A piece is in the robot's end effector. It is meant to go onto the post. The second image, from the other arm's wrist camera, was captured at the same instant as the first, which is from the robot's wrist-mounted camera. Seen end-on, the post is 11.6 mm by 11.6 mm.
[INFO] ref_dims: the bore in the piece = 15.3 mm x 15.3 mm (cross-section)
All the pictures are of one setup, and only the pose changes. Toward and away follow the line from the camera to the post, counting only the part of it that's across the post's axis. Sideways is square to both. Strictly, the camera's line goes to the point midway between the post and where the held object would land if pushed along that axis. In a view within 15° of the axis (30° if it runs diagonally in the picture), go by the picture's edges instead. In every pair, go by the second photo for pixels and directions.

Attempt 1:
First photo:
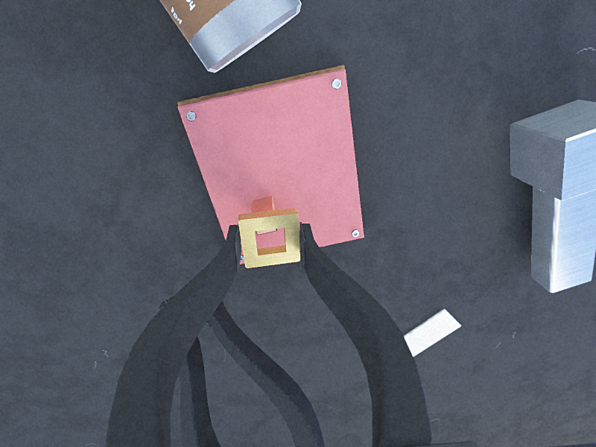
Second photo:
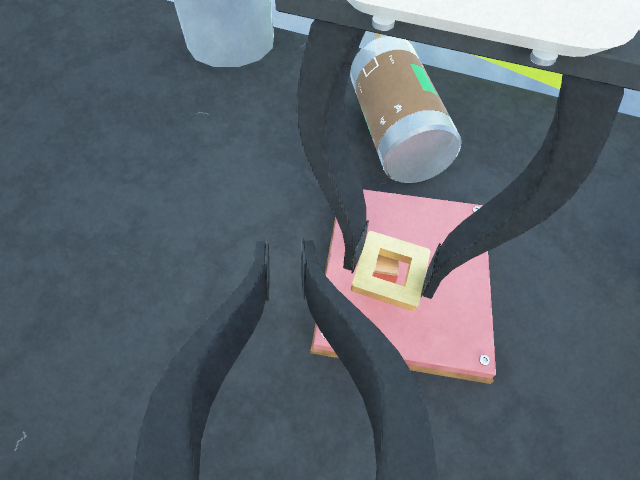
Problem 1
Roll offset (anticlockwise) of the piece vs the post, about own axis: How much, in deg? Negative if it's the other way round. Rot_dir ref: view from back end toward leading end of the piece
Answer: -9
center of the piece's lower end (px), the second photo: (389, 272)
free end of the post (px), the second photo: (386, 262)
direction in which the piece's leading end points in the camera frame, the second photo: [-0.06, 0.49, 0.87]

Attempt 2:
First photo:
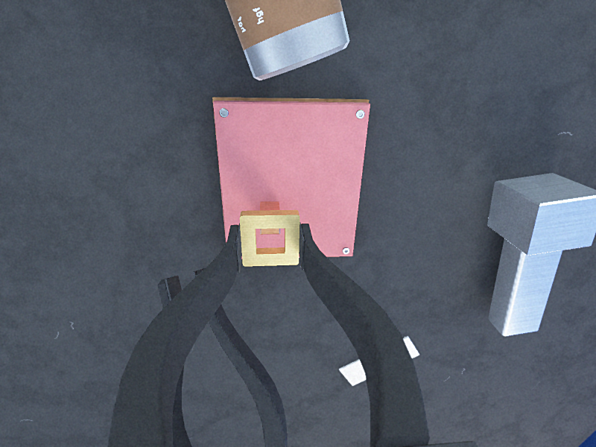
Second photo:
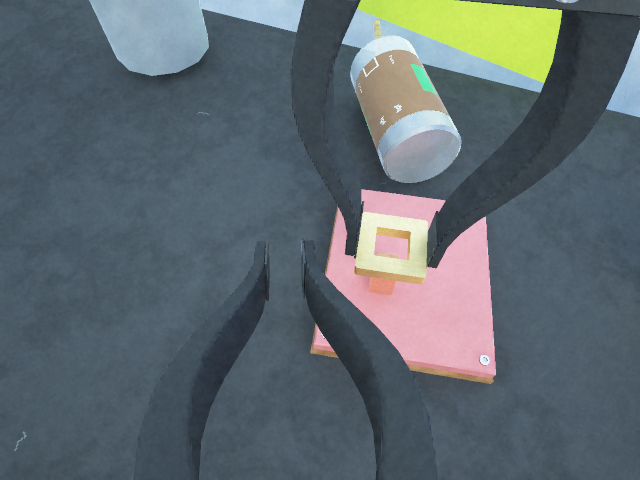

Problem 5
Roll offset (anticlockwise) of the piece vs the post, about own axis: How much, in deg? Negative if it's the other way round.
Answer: 0
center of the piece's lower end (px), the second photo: (390, 250)
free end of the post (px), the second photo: (386, 262)
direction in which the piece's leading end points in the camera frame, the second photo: [-0.01, 0.54, 0.84]

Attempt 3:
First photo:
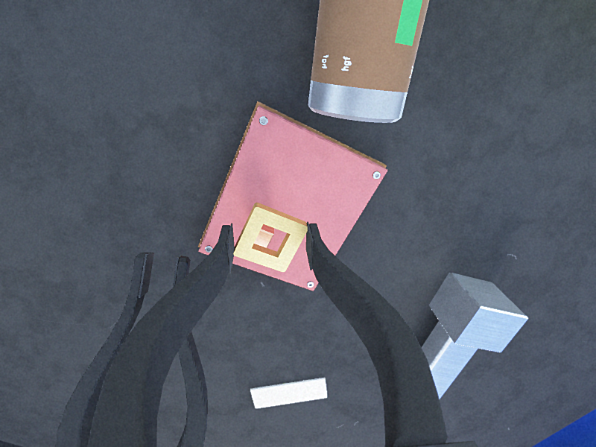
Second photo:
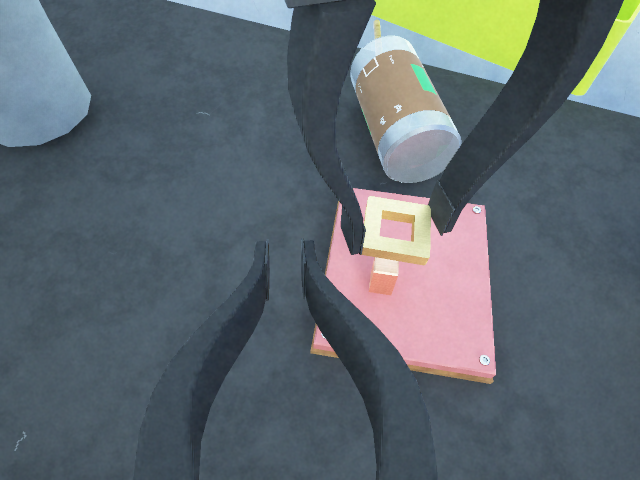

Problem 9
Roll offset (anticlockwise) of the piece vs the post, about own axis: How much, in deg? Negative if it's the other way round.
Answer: 0
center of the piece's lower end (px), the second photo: (394, 233)
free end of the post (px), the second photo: (386, 262)
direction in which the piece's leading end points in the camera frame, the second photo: [-0.04, 0.57, 0.82]

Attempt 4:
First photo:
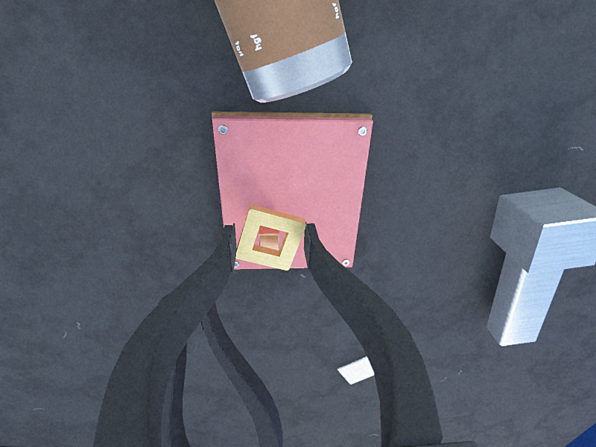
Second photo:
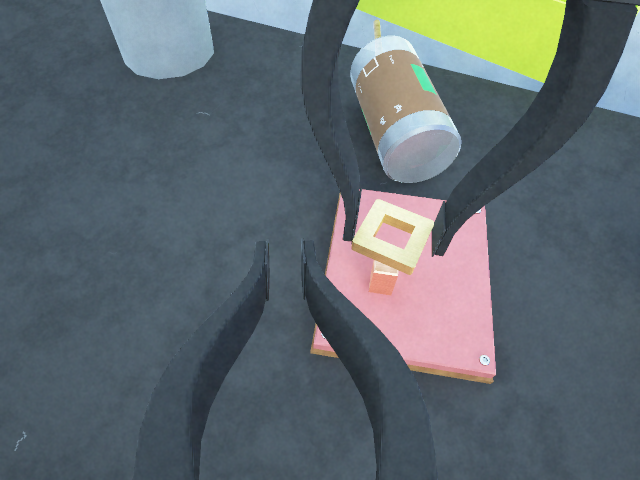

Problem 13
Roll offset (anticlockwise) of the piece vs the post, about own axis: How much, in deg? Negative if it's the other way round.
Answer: -18
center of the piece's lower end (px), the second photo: (391, 239)
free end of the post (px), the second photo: (386, 262)
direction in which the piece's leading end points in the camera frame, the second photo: [-0.04, 0.59, 0.81]

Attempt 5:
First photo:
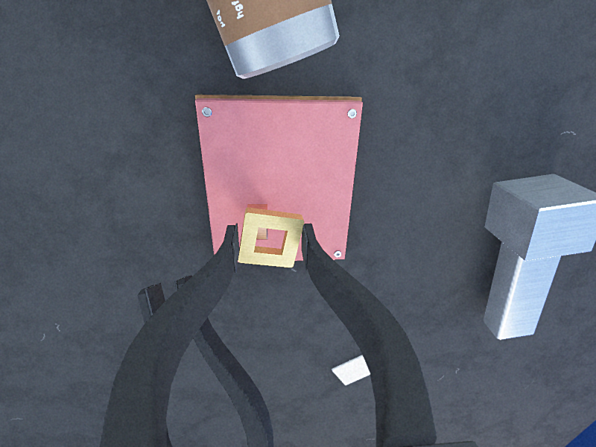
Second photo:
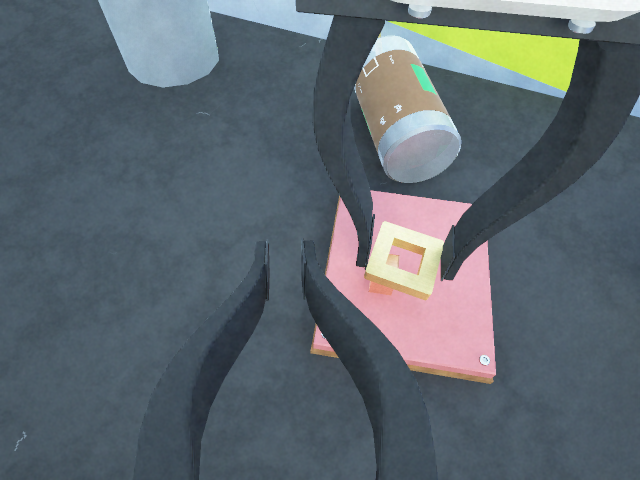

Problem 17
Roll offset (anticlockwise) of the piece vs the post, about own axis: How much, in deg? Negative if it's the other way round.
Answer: -11
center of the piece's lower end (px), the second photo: (402, 262)
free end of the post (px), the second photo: (386, 262)
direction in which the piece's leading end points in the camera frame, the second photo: [-0.06, 0.54, 0.84]
